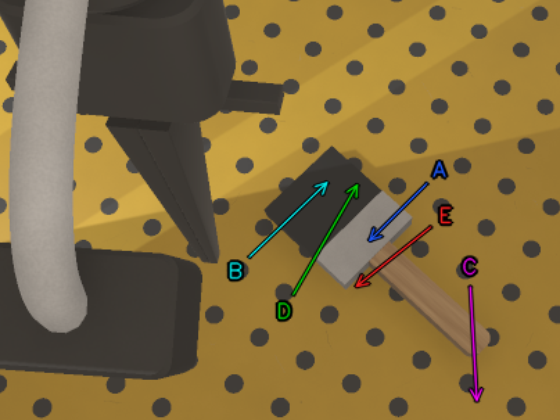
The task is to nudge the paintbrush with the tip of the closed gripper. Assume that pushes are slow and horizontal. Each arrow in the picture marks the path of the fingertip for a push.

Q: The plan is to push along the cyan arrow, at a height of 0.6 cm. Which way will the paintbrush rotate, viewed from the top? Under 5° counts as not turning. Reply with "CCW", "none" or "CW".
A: CW
